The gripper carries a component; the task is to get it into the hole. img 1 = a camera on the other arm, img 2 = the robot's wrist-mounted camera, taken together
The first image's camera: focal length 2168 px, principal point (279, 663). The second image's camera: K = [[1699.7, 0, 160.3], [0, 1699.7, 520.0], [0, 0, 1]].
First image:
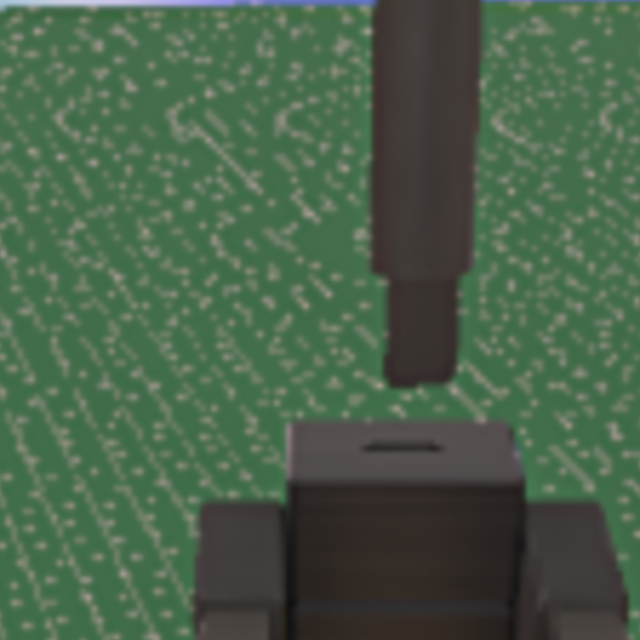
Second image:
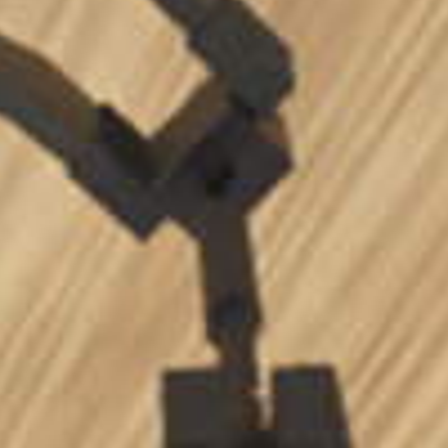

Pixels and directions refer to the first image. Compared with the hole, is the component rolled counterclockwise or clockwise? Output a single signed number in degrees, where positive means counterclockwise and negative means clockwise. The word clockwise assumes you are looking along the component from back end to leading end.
+15.2

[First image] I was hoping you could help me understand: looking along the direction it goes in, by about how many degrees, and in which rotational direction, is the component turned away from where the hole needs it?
15.2° counterclockwise
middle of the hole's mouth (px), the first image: (402, 447)
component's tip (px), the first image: (417, 384)
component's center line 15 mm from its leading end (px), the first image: (422, 205)
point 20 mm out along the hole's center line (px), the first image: (408, 211)
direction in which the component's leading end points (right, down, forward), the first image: [0.00, 0.90, 0.45]
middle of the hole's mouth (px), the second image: (220, 181)
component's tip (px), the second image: (219, 202)
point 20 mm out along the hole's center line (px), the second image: (226, 232)
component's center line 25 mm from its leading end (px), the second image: (227, 270)
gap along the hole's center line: 5.3 mm
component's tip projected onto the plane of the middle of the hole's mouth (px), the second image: (218, 189)
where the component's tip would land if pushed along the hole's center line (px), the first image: (415, 444)
